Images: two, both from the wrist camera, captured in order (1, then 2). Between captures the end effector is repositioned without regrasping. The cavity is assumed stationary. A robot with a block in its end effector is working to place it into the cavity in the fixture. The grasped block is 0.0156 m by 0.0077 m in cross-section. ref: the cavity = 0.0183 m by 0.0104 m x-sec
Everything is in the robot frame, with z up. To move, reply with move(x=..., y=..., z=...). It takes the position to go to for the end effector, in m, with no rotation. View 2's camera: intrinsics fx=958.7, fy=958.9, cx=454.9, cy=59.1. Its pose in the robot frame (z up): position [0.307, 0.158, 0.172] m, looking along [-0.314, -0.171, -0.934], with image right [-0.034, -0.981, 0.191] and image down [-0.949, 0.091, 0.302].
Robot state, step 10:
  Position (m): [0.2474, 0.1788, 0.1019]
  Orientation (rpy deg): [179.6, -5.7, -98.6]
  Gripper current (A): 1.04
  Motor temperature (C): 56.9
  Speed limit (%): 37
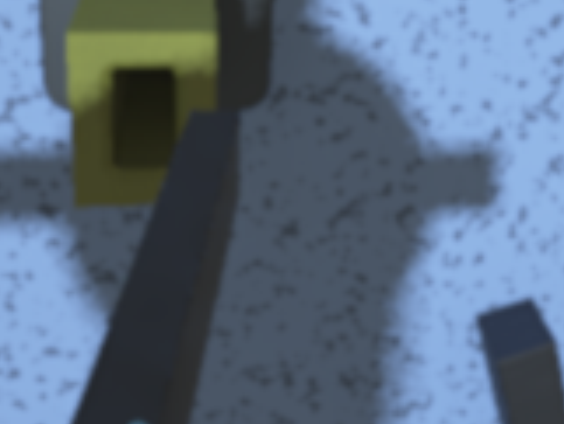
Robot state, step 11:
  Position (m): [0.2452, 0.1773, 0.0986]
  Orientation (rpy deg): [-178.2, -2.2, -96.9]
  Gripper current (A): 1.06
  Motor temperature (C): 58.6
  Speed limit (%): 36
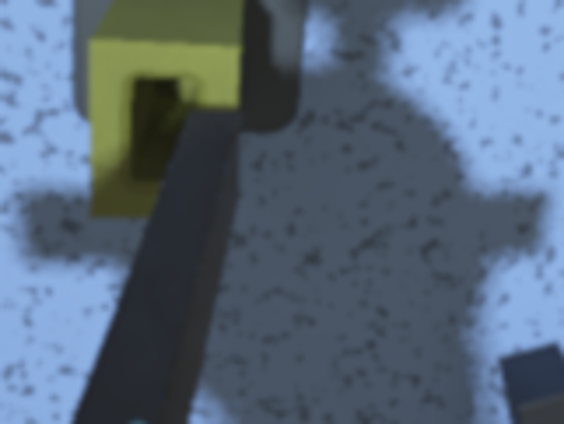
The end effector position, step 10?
[0.2474, 0.1788, 0.1019]
